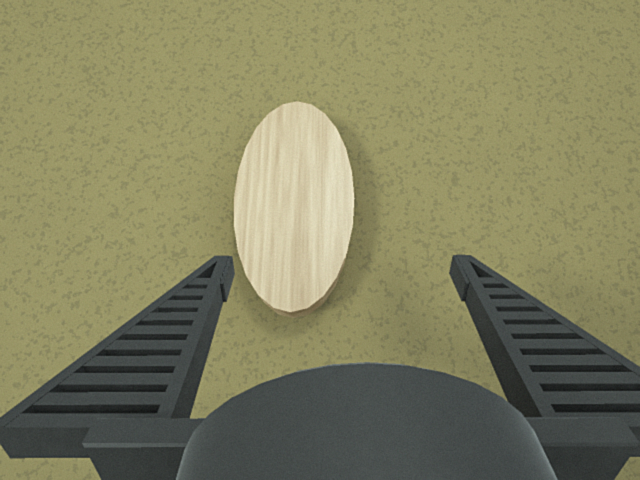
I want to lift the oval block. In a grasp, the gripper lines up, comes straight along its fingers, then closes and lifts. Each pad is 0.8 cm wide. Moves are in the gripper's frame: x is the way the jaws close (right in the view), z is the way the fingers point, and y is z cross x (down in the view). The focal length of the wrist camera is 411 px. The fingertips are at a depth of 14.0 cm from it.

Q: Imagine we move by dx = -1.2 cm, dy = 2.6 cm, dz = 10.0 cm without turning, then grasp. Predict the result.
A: A finger hits the oval block on the way in.

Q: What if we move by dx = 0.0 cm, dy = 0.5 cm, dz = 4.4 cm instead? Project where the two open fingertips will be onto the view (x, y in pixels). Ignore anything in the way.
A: [252, 215] and [421, 215]

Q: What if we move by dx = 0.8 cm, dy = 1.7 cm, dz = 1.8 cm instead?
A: [266, 272] and [451, 271]

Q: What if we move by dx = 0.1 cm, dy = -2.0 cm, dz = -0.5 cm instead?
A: [225, 221] and [467, 220]

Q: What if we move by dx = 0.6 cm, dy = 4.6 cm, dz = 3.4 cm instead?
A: [270, 303] and [428, 302]

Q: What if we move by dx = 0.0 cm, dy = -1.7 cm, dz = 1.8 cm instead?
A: [237, 195] and [444, 194]

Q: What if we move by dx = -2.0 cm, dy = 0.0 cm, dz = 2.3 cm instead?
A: [193, 231] and [383, 230]
